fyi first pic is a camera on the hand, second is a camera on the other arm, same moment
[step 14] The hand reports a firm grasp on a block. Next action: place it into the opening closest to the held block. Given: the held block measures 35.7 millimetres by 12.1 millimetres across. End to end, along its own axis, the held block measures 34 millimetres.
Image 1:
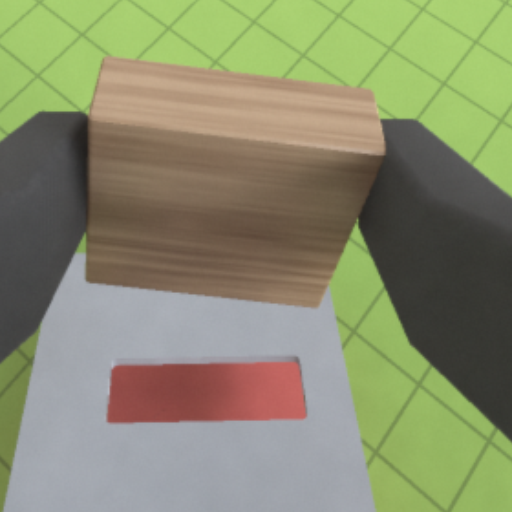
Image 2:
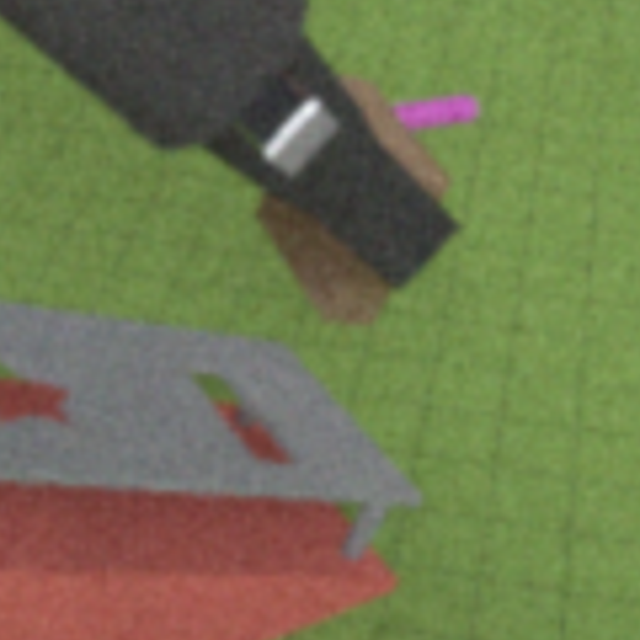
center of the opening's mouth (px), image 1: (205, 387)
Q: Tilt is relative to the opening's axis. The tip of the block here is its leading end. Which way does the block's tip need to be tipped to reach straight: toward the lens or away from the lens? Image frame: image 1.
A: Toward the lens, by 6°.
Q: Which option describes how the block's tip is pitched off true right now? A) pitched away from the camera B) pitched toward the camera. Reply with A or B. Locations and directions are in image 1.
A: A
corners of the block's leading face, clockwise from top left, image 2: (252, 213), (300, 219), (373, 327), (322, 323)
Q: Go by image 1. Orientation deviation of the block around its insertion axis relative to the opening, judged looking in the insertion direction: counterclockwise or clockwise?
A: clockwise
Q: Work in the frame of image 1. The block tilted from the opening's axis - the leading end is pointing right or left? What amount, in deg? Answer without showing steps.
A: left, 8°
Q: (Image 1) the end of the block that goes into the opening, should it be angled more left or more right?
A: right
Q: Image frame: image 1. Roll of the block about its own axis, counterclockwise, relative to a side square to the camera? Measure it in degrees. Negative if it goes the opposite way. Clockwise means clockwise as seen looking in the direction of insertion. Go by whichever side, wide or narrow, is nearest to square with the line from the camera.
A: +8
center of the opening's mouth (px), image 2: (240, 411)
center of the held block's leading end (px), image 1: (204, 262)
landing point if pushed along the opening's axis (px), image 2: (240, 411)
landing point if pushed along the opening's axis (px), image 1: (206, 387)
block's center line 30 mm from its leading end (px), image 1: (234, 127)
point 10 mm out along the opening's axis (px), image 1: (205, 356)
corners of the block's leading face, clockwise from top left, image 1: (97, 219), (313, 244), (319, 309), (84, 283)
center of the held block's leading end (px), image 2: (311, 268)
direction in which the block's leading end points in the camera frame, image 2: [-0.39, 0.77, 0.51]
